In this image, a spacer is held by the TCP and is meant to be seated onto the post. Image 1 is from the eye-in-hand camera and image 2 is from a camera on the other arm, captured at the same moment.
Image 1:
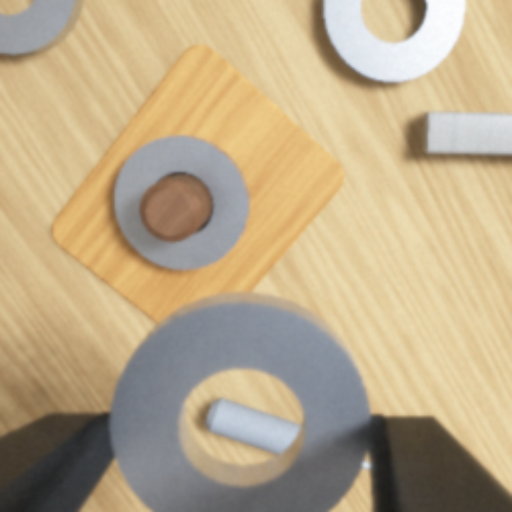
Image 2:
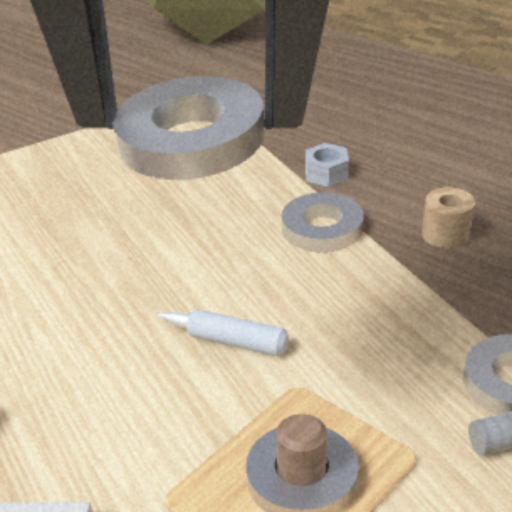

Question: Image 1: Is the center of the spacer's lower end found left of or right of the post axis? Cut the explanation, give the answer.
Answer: Right
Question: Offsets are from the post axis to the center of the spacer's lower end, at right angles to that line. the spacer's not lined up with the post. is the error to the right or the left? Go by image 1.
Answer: to the right
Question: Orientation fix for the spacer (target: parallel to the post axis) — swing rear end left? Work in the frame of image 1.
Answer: Yes
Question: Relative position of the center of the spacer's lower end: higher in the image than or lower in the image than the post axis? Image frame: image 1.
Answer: Lower
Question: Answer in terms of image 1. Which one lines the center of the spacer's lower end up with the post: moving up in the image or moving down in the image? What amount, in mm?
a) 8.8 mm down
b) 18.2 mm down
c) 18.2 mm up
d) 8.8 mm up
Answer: c
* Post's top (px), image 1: [168, 212]
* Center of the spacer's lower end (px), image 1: [244, 410]
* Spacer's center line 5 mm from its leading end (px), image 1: [243, 423]
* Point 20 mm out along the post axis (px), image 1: [151, 224]
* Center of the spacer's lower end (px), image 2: [192, 139]
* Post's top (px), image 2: [301, 427]
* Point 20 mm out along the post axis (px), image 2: [301, 380]
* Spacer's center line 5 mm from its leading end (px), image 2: [188, 120]
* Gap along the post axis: 84.2 mm
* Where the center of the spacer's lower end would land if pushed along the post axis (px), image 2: [218, 387]
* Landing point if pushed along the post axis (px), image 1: [276, 284]
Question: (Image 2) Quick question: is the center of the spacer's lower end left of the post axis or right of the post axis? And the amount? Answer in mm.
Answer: Left, 25.0 mm
